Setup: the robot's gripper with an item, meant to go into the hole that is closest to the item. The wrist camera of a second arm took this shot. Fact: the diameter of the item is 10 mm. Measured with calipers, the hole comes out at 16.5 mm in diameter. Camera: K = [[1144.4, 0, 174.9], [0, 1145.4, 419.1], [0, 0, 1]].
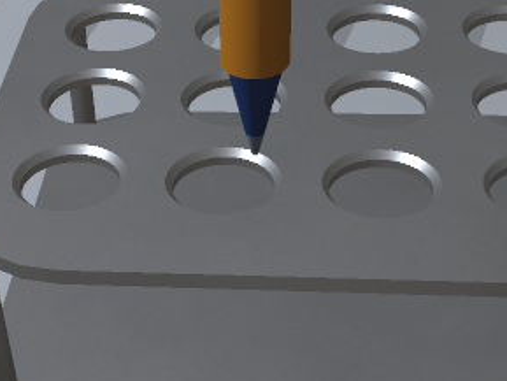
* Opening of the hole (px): (223, 179)
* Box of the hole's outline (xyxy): [172, 151, 274, 210]
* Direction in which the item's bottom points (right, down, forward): [0.05, 0.69, 0.72]
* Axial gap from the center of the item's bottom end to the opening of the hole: 7.2 mm
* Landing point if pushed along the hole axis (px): (254, 192)
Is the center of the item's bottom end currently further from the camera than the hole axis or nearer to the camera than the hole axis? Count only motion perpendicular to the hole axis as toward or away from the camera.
Nearer
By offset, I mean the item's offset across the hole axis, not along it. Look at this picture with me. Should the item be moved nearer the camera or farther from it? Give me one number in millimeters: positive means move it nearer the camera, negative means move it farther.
-3.8 mm
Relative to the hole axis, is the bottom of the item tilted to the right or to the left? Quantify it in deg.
0°
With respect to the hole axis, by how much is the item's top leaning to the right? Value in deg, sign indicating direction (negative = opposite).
0
